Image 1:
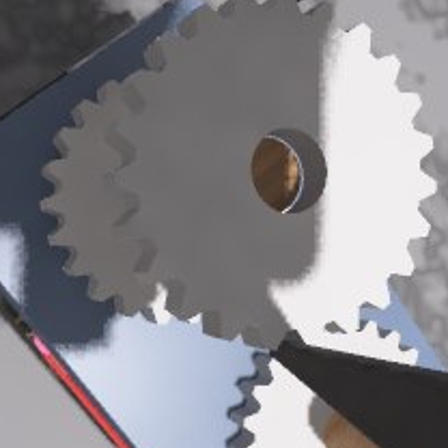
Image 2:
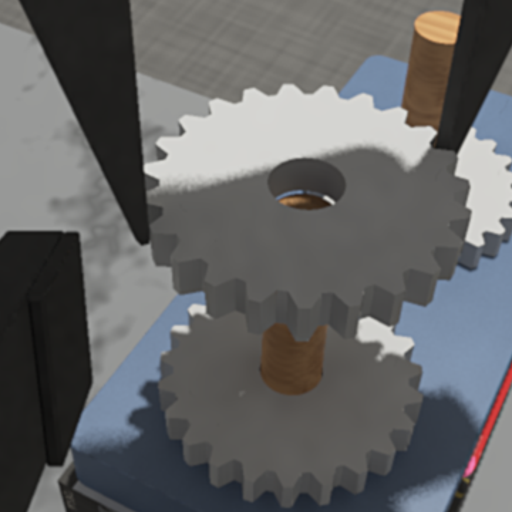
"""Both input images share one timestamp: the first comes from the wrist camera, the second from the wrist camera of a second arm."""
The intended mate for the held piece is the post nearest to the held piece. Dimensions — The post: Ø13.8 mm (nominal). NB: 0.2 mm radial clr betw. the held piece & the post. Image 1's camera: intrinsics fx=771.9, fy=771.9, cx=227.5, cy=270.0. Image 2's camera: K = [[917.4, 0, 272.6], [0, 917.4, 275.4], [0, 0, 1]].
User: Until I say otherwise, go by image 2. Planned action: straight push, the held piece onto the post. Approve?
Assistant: Yes. It's lined up and straight, so slide it straight on.
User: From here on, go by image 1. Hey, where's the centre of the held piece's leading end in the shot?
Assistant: (267, 176)
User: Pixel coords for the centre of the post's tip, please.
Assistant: (266, 176)
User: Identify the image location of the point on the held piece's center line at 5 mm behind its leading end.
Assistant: (280, 173)
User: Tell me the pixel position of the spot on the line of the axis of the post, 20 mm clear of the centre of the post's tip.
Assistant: (325, 163)
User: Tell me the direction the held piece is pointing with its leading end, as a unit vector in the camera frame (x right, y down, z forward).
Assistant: [-0.39, -0.01, 0.92]
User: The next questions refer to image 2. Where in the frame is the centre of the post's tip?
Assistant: (303, 217)
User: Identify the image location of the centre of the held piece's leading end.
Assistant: (304, 216)
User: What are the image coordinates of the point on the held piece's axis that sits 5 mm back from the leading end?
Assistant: (305, 196)
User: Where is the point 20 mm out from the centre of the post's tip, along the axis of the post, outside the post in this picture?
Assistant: (310, 133)
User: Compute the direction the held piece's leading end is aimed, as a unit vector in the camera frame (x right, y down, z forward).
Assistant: [-0.03, 0.67, 0.74]
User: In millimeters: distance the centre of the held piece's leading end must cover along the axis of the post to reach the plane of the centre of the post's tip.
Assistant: 0.4 mm
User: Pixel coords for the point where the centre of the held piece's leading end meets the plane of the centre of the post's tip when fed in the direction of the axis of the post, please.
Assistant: (304, 217)
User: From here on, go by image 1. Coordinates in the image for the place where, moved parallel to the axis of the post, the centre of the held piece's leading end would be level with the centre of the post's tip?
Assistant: (266, 176)
